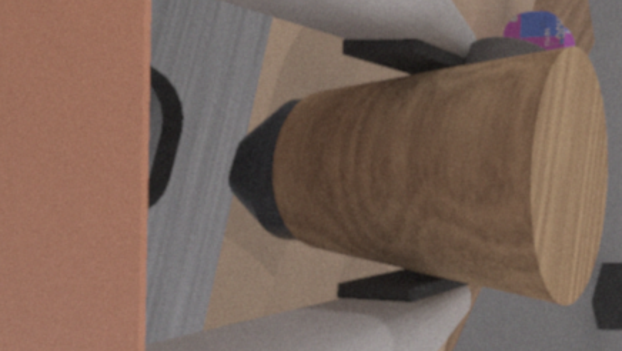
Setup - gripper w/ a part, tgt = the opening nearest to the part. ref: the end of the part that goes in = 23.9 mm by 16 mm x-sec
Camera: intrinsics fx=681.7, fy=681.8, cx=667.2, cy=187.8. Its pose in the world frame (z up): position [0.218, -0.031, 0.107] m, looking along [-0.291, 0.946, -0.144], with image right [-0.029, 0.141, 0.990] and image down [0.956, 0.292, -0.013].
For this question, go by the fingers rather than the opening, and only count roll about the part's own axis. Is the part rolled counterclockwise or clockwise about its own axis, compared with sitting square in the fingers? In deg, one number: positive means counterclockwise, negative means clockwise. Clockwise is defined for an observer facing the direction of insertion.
-19.9

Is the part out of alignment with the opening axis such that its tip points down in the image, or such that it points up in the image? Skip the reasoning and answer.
Up

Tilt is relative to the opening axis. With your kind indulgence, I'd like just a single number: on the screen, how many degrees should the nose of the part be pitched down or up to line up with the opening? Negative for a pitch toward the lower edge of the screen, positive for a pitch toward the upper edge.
-2.2°

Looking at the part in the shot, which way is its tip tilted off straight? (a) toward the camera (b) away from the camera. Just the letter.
b

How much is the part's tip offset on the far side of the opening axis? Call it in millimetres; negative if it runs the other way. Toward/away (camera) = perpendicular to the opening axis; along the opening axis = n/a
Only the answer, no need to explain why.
5.0

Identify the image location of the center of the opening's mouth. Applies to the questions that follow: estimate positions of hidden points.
[131, 137]

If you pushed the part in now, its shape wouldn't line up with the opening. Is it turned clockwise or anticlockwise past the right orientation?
It's turned clockwise past it.

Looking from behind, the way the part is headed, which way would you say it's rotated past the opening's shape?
Clockwise.

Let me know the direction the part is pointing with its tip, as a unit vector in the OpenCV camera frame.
[-0.99, -0.03, 0.17]

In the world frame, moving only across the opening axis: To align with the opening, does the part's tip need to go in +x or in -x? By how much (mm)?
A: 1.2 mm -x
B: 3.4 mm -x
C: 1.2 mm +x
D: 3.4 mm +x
B

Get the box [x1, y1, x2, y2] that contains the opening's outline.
[69, 58, 182, 215]

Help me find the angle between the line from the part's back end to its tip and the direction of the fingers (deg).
90.0

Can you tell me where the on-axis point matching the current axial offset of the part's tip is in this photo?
[224, 134]

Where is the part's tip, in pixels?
[249, 167]

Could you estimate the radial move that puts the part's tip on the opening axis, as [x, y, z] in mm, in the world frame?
[-3.4, -6.7, 0.0]

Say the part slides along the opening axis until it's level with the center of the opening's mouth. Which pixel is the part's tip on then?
[160, 169]

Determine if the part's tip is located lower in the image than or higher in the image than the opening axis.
Lower

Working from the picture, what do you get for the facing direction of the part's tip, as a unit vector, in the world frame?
[-0.05, 0.01, -1.00]

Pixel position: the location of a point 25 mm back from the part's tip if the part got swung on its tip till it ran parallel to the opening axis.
[386, 165]

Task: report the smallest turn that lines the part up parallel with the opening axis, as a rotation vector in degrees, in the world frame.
[-1, -3, 0]
